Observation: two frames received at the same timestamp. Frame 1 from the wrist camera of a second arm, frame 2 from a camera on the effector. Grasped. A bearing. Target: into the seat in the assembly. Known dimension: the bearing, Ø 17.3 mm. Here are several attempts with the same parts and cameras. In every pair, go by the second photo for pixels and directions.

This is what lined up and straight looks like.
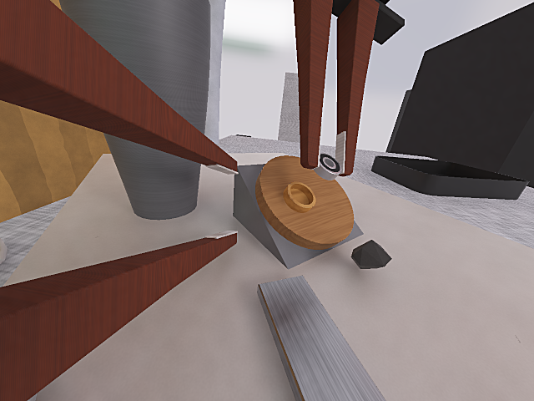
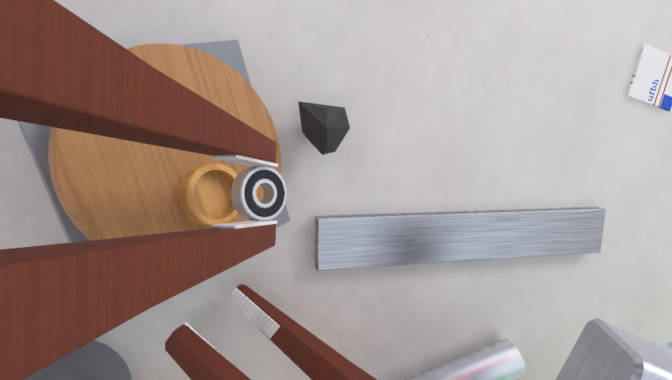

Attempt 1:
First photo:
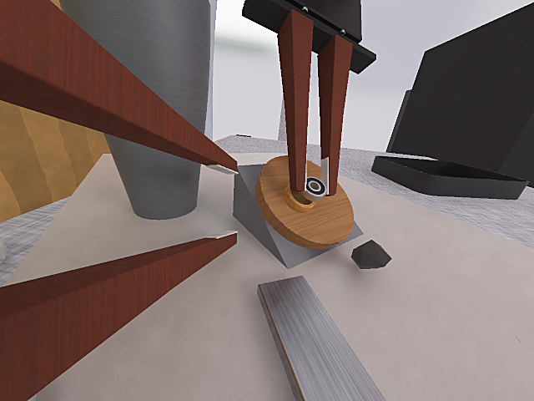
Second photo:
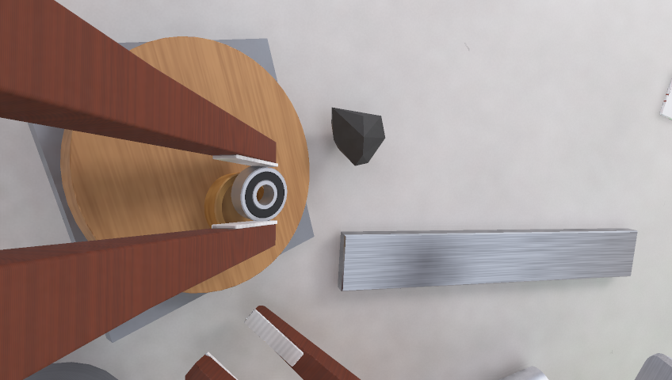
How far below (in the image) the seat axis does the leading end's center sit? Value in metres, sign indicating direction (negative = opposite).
-0.0047

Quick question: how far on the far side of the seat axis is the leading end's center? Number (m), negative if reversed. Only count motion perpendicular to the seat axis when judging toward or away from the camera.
0.0003

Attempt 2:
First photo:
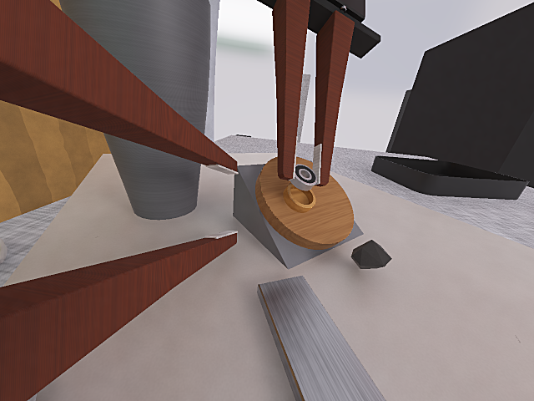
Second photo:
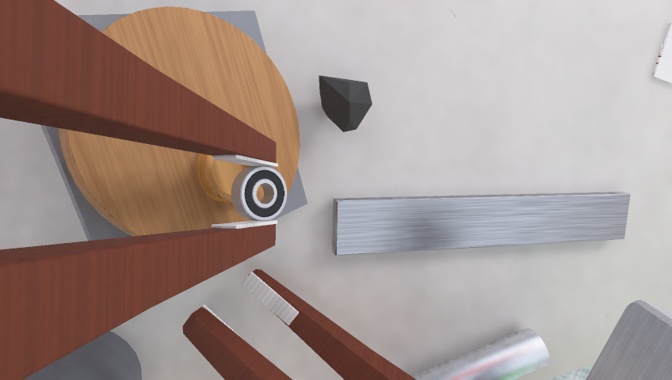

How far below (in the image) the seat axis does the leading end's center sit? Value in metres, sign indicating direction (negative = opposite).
0.0083

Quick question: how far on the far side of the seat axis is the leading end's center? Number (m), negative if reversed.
-0.0013
